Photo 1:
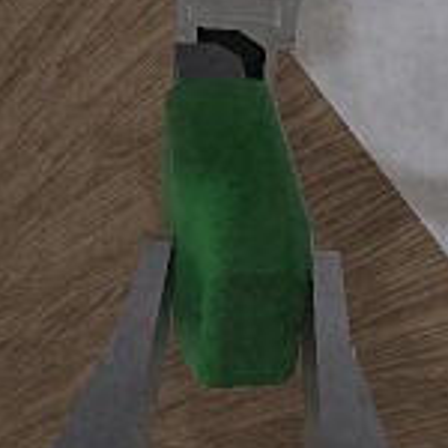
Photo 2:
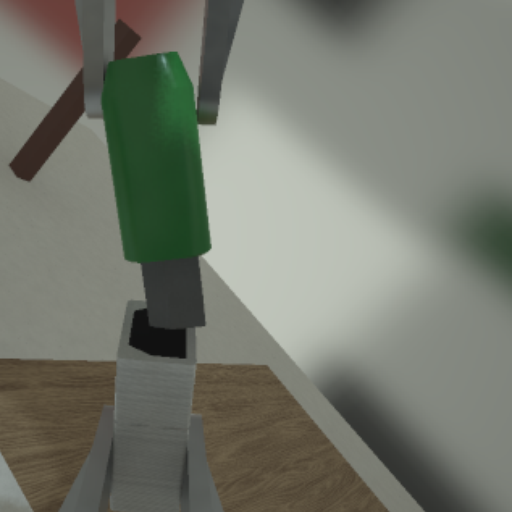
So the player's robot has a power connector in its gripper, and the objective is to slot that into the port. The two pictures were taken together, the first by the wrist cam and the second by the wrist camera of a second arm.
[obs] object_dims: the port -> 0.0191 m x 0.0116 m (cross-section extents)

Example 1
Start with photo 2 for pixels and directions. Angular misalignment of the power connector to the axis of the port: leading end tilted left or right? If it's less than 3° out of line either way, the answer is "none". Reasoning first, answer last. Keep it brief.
Leading end at (177, 311)
30 mm back along its center line: (158, 165)
If it were straight, that would be at (191, 168)
The difference has a component of 33.0 px left
At about 5.35 px/mm, that's 33.0 / 5.35 = 6.2 mm
Its tail end leans asin(6.2 / 30) = 12° that way, so its leading end points right
=> right
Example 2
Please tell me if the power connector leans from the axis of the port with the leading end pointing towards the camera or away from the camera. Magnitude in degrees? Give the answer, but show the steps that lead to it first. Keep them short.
If it were straight, the power connector would be seen about 60° from end-on
It's seen about 69° from end-on
Its tail end leans 69 - 60 = 9° away from the camera, so its leading end points towards the camera
=> towards, 9°
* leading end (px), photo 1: (205, 89)
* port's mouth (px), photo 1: (228, 82)
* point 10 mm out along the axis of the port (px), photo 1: (224, 110)
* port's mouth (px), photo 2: (158, 329)
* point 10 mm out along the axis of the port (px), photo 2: (162, 287)
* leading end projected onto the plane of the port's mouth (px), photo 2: (175, 333)
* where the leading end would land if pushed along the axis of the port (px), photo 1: (207, 76)
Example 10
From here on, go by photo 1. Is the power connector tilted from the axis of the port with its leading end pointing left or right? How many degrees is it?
left, 13°
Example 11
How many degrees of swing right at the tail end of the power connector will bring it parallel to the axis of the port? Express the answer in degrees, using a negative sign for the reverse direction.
-13
